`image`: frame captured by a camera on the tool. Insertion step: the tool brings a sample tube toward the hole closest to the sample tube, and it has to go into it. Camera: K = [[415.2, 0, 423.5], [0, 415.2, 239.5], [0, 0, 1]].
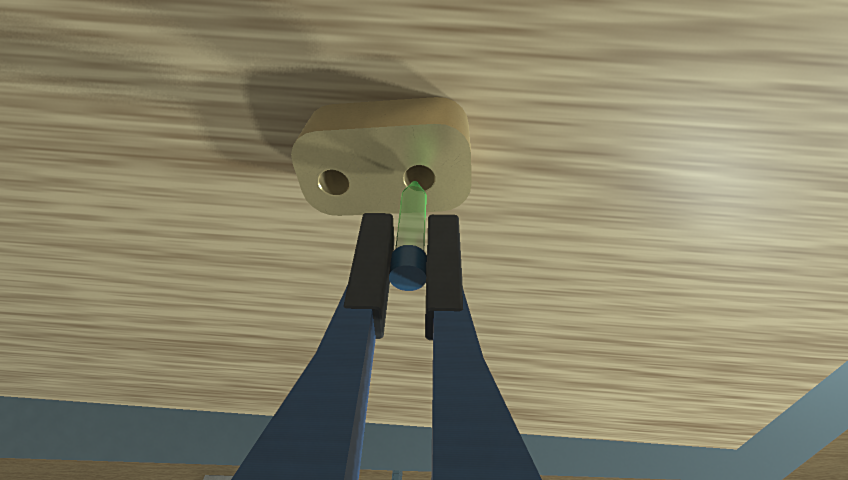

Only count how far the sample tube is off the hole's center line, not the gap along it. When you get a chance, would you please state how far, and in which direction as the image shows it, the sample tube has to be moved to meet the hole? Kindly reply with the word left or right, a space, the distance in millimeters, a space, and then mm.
right 1.5 mm
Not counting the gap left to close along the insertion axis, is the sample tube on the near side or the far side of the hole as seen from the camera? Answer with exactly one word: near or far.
near
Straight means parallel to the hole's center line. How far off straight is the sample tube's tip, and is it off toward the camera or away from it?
2°, toward the camera
